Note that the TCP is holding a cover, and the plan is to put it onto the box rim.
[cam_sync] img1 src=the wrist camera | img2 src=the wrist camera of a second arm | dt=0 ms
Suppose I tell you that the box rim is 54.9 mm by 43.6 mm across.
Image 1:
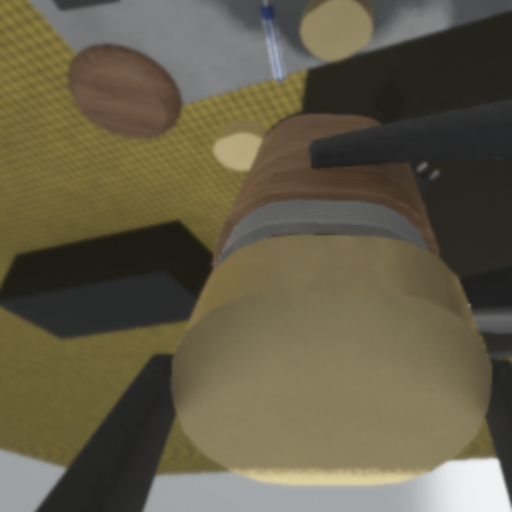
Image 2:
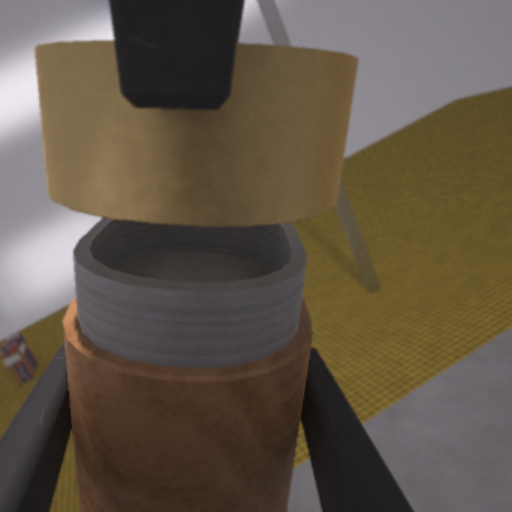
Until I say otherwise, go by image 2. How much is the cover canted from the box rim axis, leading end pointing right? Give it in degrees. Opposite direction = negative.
0

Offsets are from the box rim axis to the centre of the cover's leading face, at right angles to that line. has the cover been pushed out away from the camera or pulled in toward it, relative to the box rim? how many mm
pulled in toward the camera, 2.5 mm

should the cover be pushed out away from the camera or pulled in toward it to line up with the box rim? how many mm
pushed out away from the camera, 2.5 mm

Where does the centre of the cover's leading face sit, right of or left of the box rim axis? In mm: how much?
0.0 mm

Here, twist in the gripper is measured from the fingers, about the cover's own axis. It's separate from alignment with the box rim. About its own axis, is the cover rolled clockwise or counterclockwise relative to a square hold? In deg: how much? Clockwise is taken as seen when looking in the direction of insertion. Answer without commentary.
0°
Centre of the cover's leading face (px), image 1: (335, 331)
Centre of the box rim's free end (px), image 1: (325, 303)
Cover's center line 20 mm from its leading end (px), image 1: (333, 394)
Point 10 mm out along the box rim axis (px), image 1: (324, 328)
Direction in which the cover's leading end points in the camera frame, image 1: [-0.03, -0.48, 0.88]
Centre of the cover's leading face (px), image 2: (196, 181)
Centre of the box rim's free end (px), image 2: (194, 234)
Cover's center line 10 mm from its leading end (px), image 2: (197, 127)
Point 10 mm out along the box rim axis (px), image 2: (195, 186)
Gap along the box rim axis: 11.5 mm
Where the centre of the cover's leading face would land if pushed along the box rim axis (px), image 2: (194, 238)
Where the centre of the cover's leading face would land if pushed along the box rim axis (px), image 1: (335, 303)

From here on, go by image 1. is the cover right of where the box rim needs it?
yes

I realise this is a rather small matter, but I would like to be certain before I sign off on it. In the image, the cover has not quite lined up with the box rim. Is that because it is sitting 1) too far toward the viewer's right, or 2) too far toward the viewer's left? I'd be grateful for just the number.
1
